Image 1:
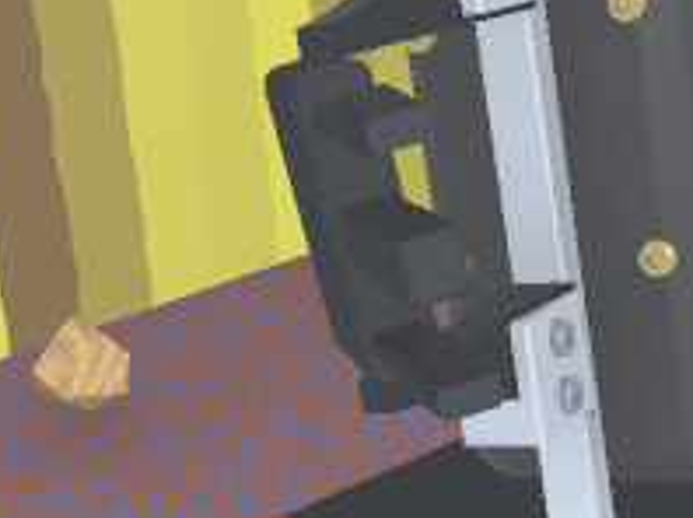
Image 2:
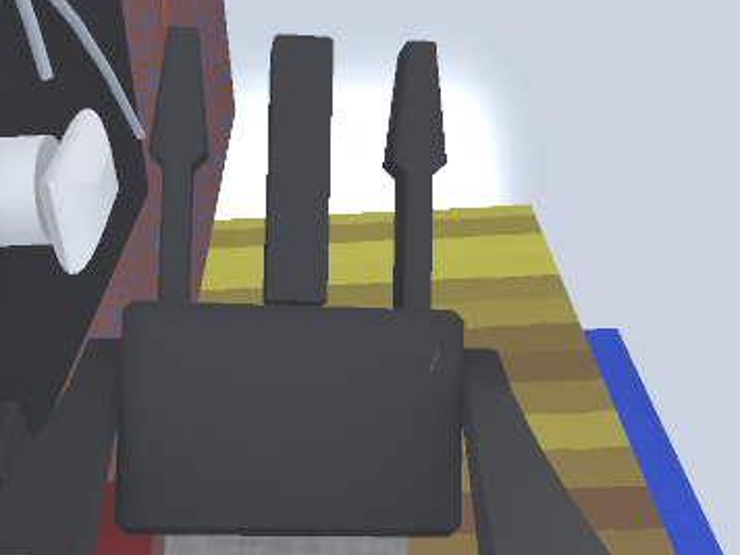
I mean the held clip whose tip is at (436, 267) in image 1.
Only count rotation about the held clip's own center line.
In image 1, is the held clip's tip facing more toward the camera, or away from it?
Toward

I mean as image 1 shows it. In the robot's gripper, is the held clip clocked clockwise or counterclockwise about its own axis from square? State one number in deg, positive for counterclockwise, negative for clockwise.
5

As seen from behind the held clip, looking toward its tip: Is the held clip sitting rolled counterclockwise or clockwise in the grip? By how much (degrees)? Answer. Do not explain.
Clockwise, 5°

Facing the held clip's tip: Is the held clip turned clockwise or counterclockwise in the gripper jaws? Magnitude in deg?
Counterclockwise, 5°

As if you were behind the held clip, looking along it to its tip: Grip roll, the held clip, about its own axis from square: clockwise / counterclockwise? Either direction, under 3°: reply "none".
Clockwise
